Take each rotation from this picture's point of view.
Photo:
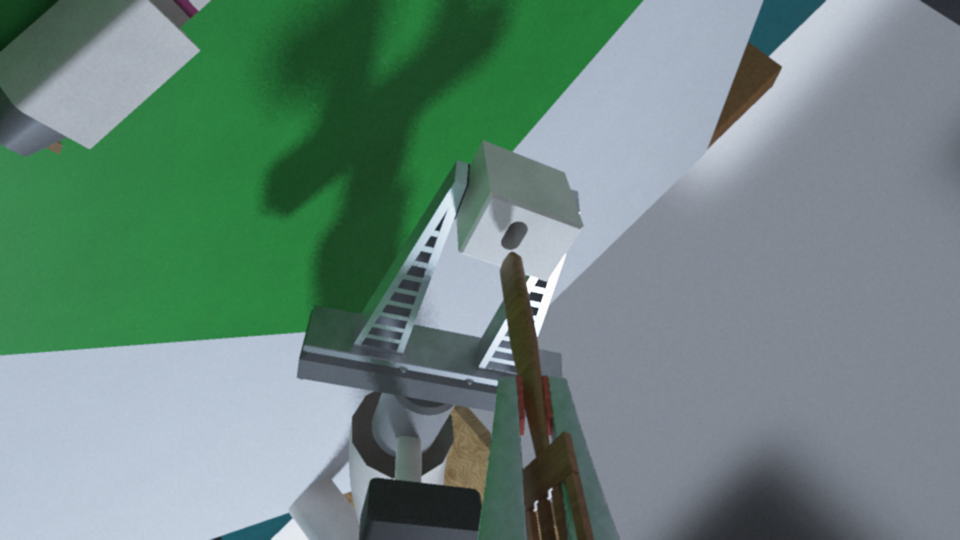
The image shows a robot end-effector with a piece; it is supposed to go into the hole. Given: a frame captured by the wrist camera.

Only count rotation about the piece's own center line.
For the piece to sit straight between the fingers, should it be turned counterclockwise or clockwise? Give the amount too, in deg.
counterclockwise, 32°
